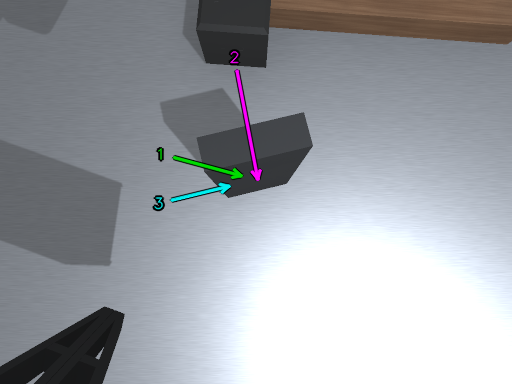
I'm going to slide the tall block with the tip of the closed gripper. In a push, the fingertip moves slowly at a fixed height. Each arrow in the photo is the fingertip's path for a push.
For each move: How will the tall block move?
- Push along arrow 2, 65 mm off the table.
It starts to tip over.
